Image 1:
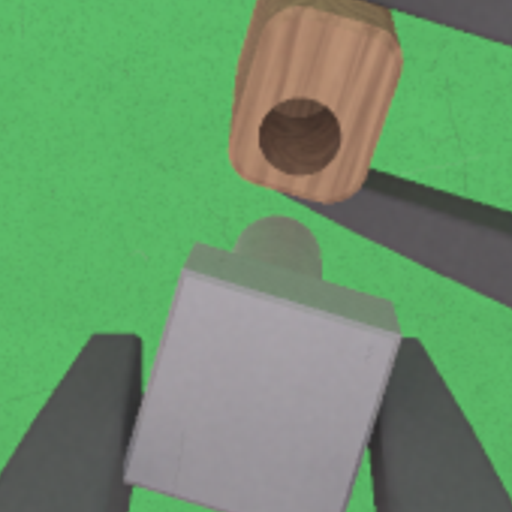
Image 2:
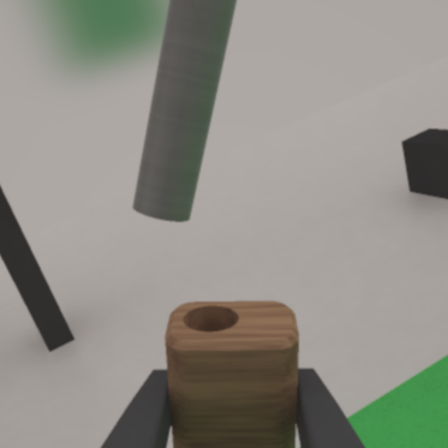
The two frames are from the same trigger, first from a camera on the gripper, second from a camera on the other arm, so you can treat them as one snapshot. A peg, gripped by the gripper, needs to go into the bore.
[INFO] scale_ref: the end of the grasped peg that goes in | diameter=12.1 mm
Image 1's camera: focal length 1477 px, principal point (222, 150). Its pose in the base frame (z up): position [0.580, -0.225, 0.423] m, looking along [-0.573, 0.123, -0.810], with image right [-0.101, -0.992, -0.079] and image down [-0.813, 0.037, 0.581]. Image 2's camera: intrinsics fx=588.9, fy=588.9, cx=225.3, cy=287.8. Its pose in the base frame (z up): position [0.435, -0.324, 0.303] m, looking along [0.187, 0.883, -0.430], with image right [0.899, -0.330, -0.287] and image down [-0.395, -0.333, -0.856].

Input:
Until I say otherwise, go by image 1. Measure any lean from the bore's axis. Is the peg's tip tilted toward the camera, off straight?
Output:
No.

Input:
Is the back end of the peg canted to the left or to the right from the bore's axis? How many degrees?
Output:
0.7 degrees left

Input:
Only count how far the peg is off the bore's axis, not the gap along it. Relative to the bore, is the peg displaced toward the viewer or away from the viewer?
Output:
Away from the viewer

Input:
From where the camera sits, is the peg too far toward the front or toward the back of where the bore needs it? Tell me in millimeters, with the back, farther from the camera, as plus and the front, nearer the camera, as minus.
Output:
+8.8 mm
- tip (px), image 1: (276, 259)
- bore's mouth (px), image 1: (299, 137)
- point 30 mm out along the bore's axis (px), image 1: (302, 214)
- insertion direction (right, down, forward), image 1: [0.04, -0.35, 0.94]
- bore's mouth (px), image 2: (210, 318)
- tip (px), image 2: (161, 212)
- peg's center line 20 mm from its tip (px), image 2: (180, 114)
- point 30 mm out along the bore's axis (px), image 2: (206, 186)
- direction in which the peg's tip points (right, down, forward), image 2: [-0.23, 0.92, 0.33]
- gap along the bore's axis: 24.5 mm
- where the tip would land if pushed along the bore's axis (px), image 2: (168, 317)
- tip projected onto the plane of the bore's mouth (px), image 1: (277, 192)
